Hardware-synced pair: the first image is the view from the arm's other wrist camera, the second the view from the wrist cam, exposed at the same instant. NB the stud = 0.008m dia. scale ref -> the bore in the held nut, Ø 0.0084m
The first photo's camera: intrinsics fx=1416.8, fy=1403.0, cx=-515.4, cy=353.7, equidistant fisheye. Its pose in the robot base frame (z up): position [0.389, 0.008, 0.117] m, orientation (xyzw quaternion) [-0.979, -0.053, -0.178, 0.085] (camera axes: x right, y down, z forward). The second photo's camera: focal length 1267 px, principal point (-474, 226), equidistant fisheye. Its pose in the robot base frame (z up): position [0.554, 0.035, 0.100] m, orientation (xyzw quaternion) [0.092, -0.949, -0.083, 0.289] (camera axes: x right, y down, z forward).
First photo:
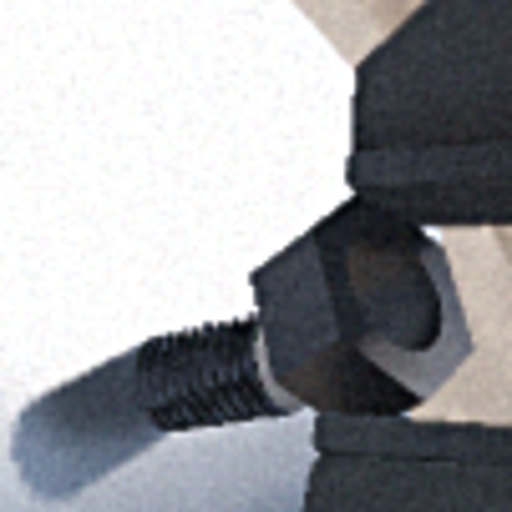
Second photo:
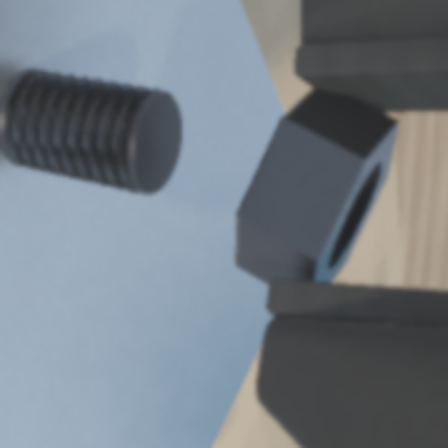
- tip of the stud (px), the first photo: (287, 360)
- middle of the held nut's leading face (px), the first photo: (327, 335)
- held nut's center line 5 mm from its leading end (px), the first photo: (377, 302)
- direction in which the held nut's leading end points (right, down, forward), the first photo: [-0.19, 0.40, 0.90]
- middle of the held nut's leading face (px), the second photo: (276, 172)
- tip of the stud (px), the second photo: (159, 143)
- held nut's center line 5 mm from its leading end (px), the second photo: (334, 204)
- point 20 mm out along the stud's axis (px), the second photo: (414, 199)
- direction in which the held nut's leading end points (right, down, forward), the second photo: [-0.61, -0.46, 0.65]
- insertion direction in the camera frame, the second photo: [-0.53, -0.21, 0.82]
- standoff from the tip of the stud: 7 mm
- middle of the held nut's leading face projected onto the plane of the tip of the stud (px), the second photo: (190, 154)
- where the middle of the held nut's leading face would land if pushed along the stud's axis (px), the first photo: (242, 352)
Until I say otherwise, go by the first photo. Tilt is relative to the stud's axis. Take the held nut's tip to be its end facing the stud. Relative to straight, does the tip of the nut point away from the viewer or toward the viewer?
away
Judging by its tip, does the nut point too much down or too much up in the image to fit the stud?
down
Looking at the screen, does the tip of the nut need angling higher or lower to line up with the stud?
Higher
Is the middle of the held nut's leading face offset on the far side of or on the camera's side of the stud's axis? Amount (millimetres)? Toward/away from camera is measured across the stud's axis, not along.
camera's side, 5 mm
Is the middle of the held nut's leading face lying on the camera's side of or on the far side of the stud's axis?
camera's side
